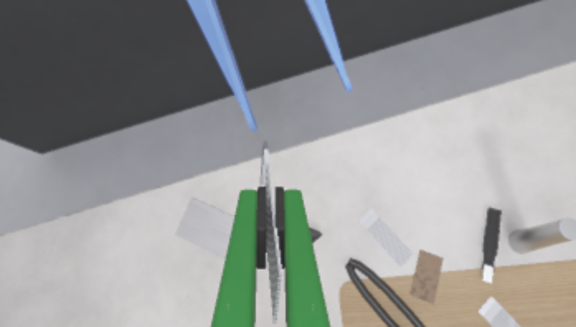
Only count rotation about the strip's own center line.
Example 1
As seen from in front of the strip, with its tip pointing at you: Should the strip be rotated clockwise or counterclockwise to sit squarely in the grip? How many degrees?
Clockwise, 4°
